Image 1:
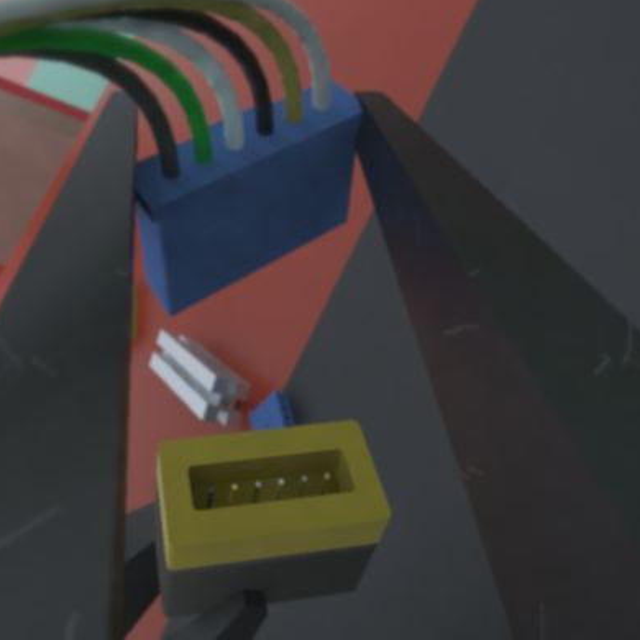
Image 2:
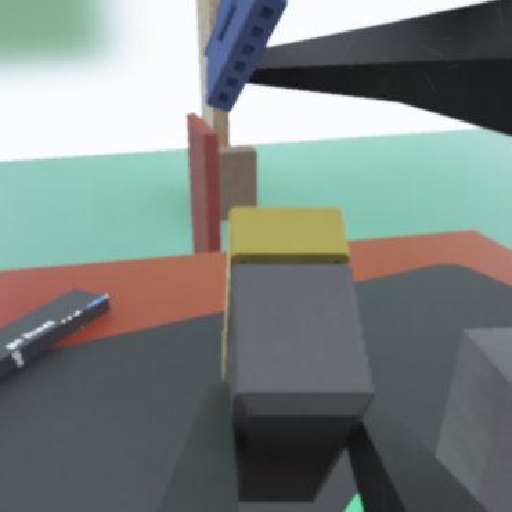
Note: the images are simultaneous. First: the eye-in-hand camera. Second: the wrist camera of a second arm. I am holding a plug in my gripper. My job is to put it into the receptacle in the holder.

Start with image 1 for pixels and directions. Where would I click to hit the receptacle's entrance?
[270, 478]
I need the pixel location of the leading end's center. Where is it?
[250, 250]
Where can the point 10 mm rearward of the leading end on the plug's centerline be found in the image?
[250, 197]
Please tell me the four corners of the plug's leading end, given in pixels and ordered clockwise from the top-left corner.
[144, 279], [317, 191], [349, 222], [169, 319]
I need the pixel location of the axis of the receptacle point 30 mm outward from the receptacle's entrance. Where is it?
[295, 380]
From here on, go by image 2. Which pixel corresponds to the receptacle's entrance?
[273, 289]
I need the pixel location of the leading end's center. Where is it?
[243, 58]
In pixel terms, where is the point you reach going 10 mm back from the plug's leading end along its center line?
[243, 28]
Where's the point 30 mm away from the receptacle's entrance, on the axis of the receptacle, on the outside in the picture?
[263, 172]
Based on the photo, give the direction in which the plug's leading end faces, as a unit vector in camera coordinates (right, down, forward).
[-0.02, 0.91, -0.42]
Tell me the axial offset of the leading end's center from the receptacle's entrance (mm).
55.5
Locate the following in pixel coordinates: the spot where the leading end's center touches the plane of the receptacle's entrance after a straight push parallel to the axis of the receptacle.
[255, 254]
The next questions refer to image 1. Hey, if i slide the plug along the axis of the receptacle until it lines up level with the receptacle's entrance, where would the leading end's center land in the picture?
[217, 461]
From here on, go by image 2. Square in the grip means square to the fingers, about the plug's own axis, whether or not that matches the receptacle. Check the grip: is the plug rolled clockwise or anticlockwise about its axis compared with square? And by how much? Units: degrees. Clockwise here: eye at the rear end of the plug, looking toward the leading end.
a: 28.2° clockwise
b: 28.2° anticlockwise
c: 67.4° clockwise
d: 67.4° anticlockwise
b
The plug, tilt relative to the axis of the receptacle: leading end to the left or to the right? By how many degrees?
1.7° left
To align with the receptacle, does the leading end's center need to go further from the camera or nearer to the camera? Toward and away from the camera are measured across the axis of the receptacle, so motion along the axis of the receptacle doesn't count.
further
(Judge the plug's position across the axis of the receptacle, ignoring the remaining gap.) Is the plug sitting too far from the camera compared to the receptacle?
No
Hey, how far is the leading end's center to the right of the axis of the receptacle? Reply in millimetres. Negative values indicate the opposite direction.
-2.5
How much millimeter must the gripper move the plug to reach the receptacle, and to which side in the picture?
2.5 mm to the right
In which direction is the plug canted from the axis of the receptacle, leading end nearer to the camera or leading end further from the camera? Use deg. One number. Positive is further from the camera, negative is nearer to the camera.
6.1
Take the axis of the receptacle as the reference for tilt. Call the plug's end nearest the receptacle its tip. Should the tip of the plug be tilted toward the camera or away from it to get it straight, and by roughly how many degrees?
Toward the camera, 6.1°
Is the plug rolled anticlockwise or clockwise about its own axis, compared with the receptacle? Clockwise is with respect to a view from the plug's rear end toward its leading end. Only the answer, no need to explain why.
anticlockwise
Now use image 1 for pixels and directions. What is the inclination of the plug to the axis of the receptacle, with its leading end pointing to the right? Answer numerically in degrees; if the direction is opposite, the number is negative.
5.3
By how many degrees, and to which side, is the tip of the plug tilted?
5.3° to the right
